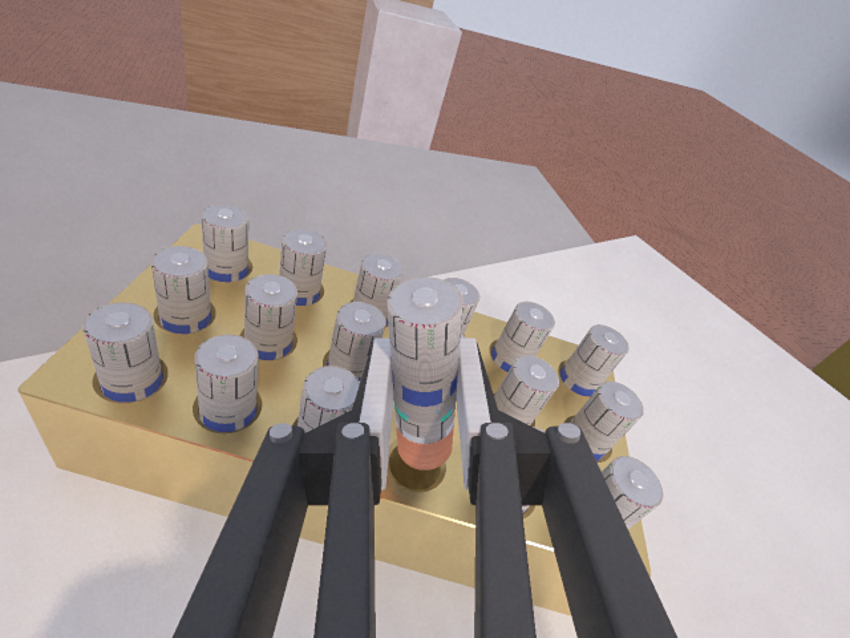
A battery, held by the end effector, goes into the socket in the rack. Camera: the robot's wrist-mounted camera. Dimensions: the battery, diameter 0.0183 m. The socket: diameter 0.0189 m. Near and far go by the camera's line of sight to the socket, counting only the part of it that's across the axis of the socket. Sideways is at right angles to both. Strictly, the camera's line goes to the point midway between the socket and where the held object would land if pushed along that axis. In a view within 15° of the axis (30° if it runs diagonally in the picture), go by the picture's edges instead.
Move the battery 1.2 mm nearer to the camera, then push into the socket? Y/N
No. That move goes the wrong way. Swing the battery's rear end 13° to the right and 7° further from the camera, pivoting on its leading end. Move the battery 1.2 mm further from the camera. Then guide it straight in.
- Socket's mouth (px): x=416, y=462
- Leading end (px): x=425, y=445
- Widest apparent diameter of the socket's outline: 54 px
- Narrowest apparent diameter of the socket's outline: 46 px
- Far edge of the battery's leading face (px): x=434, y=423
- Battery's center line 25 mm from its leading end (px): x=425, y=400
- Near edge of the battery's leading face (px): x=414, y=468
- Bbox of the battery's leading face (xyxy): [397, 422, 452, 470]
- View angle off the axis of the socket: 33°
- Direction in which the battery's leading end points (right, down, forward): [0.00, 0.72, 0.69]
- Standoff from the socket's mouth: 13.2 mm
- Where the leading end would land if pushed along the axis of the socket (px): x=415, y=465
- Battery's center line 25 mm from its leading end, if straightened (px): x=446, y=400
